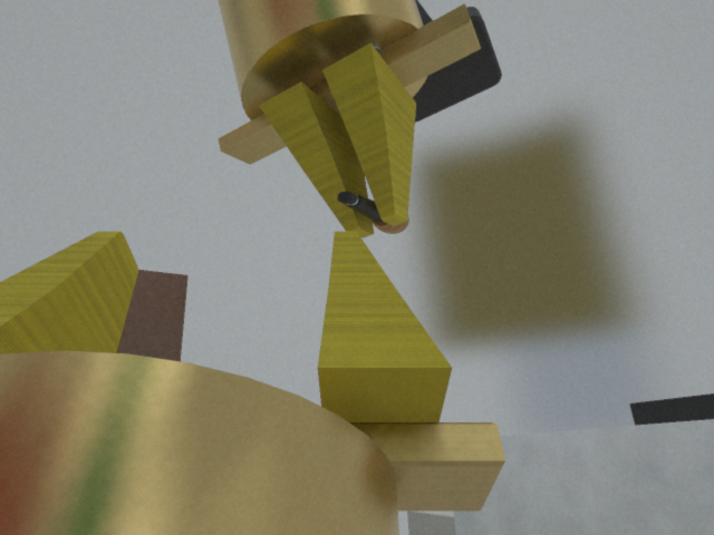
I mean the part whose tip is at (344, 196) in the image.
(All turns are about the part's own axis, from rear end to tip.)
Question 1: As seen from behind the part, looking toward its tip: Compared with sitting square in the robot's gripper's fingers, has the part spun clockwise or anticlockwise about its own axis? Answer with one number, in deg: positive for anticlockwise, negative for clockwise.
18

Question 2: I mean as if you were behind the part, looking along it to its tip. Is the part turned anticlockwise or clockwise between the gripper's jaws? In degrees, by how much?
Anticlockwise, 18°

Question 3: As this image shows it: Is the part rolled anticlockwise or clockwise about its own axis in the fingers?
Clockwise
